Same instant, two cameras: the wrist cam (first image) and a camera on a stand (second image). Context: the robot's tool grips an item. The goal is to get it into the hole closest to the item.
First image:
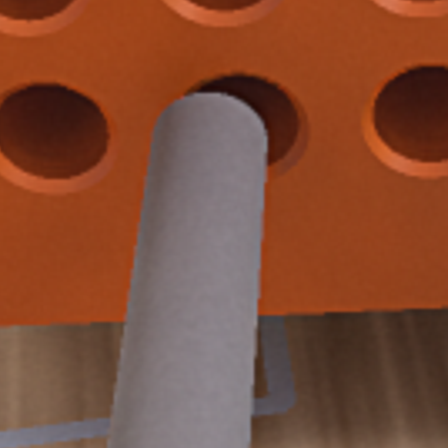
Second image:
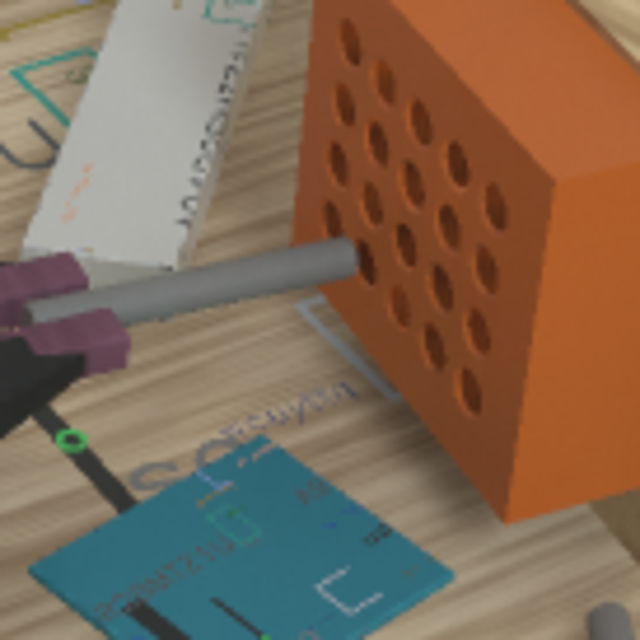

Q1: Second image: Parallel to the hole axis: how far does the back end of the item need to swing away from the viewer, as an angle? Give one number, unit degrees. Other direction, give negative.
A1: 2
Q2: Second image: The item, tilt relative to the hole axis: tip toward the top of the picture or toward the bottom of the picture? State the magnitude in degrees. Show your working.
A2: Tip at (349,256)
50 mm back along its center line: (122,304)
If it were straight, that would be at (120,311)
The difference has a component of 6.0 px toward the top of the picture
At about 5.17 px/mm, that's 6.0 / 5.17 = 1.2 mm
Its back end leans asin(1.2 / 50) = 1° that way, so its tip points toward the bottom of the picture
Final answer: down, 1 degree
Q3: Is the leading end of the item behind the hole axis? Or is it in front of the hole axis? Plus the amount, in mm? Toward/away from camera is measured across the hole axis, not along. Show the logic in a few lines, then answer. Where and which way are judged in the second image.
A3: The second image: tip at (349,256), hole at (363,263)
The first image: tip at (210,137), hole at (240,129)
Let g be the gap along the axis, d the offset away from the second image's camera, and s the offset downward in the second image
s ≈ -2.1 mm
In the second image it looks 2.4 mm out along the axis: 0.91 g + 0.41 d = 2.4
In the first image it looks -2.2 mm across the axis (right is positive): -0.64 d + 0.77 s = -2.2
Solving: g = 2.2 mm, d = 0.9 mm
Final answer: behind, 0.9 mm
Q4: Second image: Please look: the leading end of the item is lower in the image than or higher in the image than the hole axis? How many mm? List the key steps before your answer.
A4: Tip at (349,256), hole at (363,263)
Gap along the axis ≈ 2.2 mm
Pushed straight in, it lands at (359,254)
Its miss has a component of 10.3 px toward the top of the picture
Scale that way ≈ 5.01 px/mm
Offset = 10.3 / 5.01 = 2.1 mm
Final answer: higher, 2.1 mm
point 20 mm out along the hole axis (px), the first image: (225,295)
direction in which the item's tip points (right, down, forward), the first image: [-0.01, -0.55, 0.83]
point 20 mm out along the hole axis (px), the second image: (273,285)
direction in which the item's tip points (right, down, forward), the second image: [0.89, -0.17, 0.43]
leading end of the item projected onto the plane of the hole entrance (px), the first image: (211,120)
